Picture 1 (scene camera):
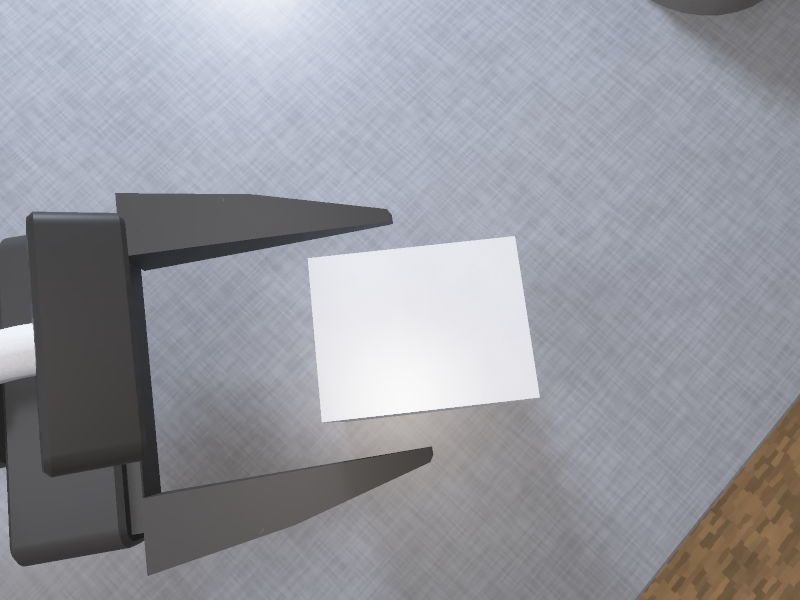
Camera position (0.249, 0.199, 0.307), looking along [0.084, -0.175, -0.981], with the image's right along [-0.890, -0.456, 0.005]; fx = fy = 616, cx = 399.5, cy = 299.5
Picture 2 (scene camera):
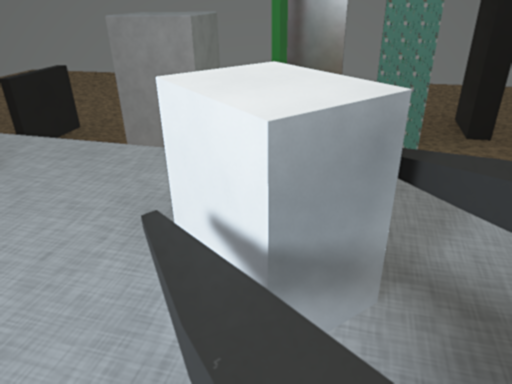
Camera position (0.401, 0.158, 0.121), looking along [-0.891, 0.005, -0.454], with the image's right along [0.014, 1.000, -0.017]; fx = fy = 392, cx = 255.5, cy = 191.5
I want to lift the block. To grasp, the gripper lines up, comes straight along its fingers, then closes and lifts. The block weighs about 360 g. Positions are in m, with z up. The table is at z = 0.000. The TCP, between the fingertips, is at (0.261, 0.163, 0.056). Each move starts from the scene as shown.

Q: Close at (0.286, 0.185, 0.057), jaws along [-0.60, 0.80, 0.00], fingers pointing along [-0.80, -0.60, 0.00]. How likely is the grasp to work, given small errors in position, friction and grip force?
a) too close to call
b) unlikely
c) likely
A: a

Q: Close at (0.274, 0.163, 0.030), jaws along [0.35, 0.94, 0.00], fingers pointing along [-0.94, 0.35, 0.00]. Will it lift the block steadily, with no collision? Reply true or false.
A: false

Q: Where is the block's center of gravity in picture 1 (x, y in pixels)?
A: (417, 342)

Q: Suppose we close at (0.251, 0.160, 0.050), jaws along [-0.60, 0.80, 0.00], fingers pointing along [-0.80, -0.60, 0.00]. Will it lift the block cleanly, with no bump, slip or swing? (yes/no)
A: yes

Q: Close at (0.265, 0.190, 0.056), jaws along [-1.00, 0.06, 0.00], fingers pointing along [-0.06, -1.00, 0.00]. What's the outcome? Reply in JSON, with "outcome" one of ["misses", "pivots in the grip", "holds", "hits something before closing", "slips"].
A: {"outcome": "slips"}

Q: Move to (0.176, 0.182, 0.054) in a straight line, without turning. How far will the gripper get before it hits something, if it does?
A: About 0.027 m

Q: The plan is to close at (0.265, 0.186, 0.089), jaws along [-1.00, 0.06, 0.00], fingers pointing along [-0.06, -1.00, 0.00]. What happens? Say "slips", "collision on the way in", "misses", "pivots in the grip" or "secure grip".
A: slips

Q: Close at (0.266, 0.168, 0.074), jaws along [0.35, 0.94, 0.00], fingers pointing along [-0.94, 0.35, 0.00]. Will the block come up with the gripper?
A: No
